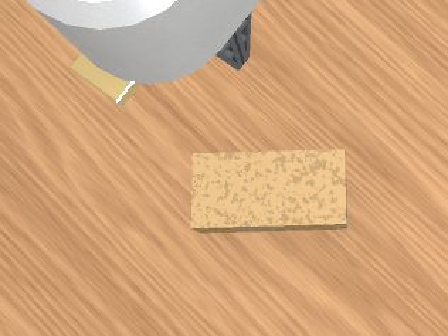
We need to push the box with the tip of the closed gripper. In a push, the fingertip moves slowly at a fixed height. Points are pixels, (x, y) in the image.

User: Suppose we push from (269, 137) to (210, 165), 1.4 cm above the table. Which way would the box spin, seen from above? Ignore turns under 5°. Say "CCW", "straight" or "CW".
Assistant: CCW

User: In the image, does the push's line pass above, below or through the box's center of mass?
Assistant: Above it

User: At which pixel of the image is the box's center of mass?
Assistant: (271, 191)

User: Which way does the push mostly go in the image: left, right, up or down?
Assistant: left
